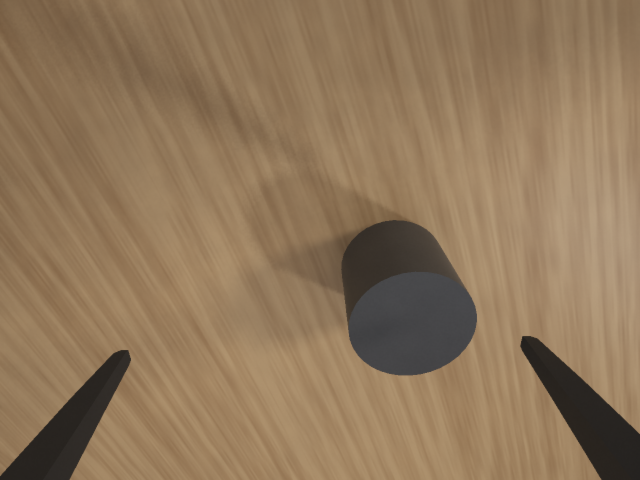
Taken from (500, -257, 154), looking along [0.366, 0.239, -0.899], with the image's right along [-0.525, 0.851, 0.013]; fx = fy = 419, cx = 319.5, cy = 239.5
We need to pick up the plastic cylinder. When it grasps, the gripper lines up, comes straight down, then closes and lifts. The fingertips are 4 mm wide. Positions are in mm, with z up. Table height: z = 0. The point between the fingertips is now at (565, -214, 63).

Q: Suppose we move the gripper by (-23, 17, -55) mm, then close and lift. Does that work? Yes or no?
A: No

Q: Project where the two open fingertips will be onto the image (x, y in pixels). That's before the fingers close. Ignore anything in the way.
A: (251, 234) and (533, 224)

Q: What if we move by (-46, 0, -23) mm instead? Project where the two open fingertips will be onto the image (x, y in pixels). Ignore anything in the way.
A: (220, 190) and (599, 177)

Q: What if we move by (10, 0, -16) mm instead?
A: (138, 341) and (477, 329)

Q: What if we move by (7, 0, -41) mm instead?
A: (167, 291) and (459, 280)

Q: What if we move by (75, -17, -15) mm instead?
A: (28, 446) and (325, 435)
